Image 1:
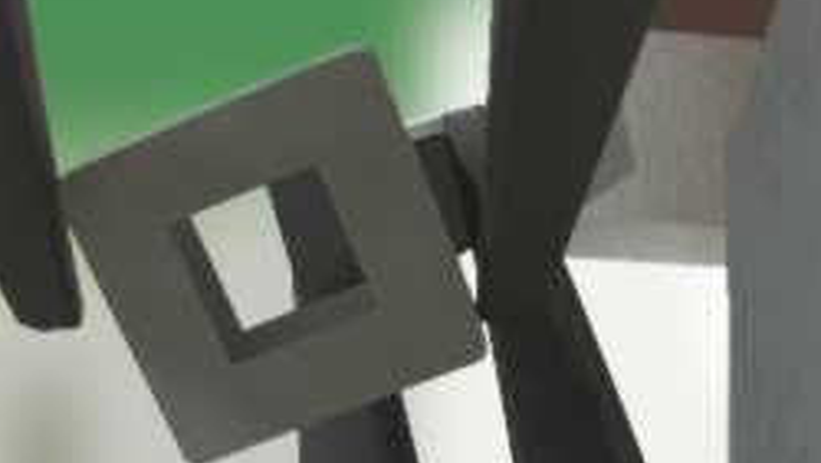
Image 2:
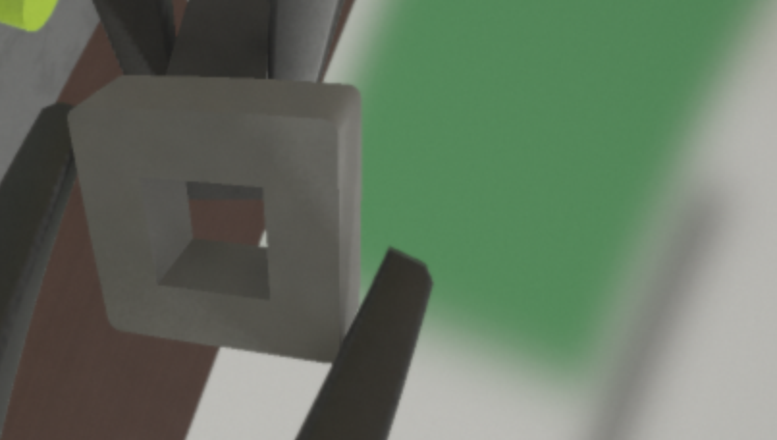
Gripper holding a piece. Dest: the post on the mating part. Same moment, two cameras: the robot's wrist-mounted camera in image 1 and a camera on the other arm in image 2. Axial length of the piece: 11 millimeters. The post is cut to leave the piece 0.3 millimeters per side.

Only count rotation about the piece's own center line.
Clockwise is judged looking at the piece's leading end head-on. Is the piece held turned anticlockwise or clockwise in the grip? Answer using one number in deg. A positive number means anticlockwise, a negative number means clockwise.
-21
